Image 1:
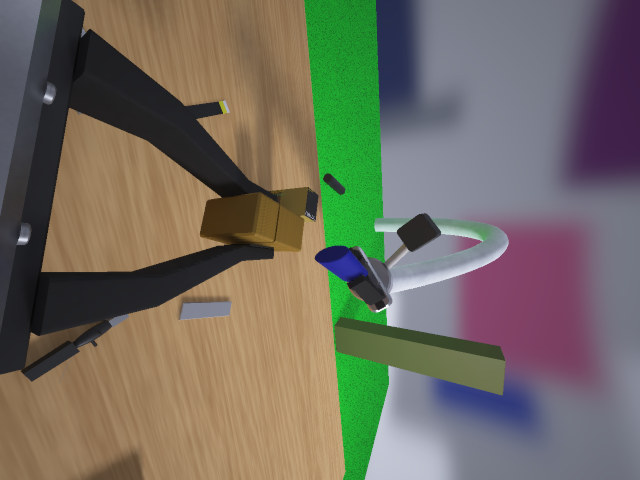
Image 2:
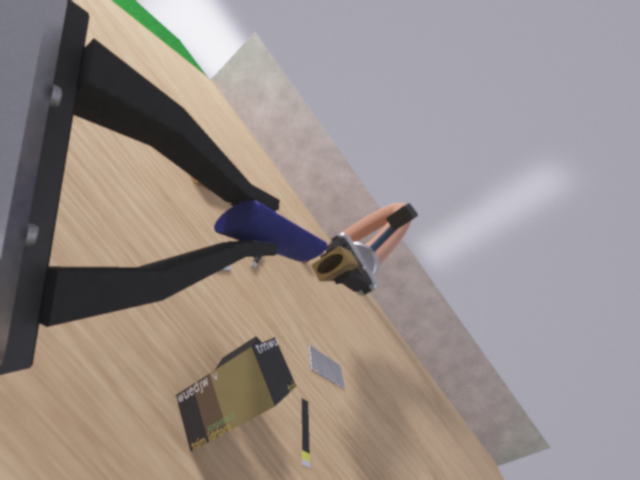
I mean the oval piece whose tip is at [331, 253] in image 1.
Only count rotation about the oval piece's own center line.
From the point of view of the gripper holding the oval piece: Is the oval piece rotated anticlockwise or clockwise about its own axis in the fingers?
anticlockwise
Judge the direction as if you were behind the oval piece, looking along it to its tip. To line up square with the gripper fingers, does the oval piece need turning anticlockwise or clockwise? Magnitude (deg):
clockwise, 18°
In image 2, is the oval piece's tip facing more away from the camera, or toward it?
away
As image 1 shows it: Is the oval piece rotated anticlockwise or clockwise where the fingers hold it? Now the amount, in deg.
clockwise, 18°
